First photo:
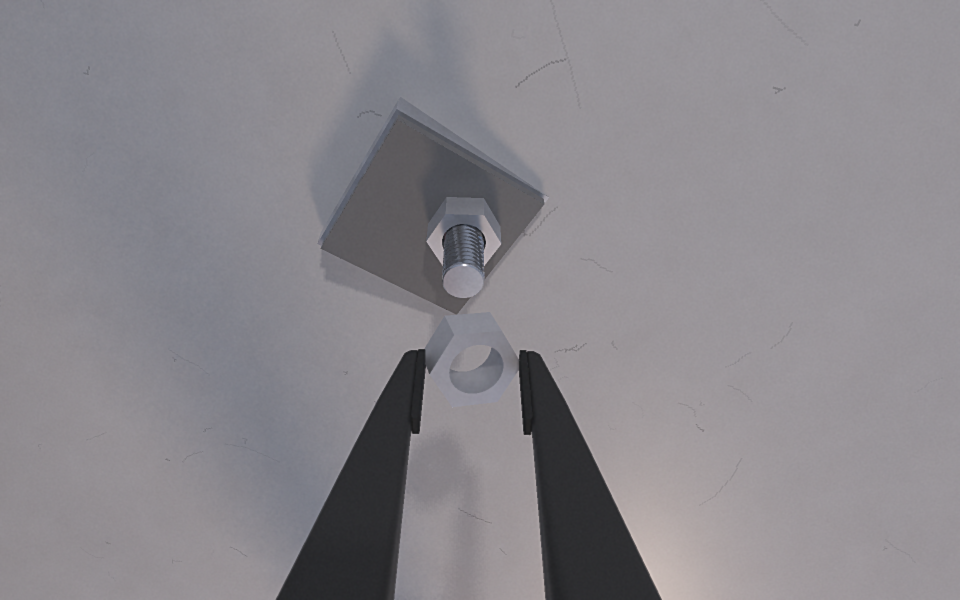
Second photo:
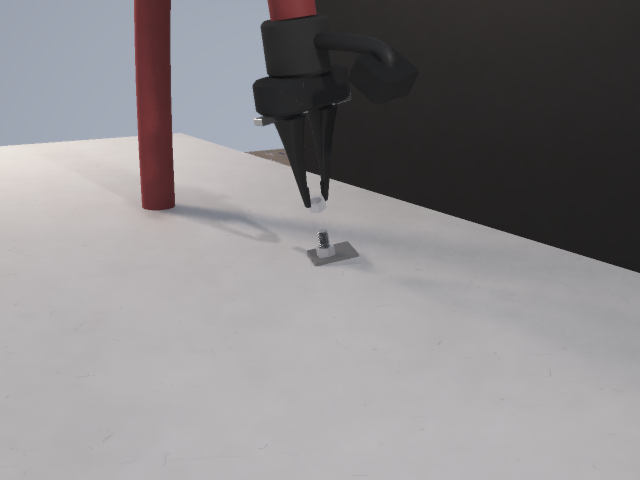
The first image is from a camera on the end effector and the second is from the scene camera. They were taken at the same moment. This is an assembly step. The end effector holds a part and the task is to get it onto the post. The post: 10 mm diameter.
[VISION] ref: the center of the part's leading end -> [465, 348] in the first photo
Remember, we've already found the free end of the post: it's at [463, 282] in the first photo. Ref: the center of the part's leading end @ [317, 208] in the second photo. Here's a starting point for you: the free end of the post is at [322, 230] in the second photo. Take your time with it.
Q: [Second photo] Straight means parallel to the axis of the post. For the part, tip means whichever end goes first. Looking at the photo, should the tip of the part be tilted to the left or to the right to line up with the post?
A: To the left.

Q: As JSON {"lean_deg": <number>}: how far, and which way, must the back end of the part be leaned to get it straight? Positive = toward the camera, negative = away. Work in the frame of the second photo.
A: {"lean_deg": -19}

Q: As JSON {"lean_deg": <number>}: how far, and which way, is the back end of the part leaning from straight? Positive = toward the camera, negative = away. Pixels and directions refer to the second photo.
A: {"lean_deg": 19}

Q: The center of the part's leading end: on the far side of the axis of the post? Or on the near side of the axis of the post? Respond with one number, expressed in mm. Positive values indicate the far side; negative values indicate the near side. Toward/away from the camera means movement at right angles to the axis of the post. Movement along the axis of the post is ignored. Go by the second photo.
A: 0
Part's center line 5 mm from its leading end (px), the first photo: [472, 360]
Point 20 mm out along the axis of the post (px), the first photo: [462, 339]
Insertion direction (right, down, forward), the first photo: [0.00, -0.62, 0.79]
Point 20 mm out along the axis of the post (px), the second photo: [318, 210]
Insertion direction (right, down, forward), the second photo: [0.17, 0.93, 0.32]
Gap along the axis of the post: 23 mm
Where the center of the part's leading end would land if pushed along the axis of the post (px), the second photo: [321, 230]
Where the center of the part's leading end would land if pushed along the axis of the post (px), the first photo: [466, 282]
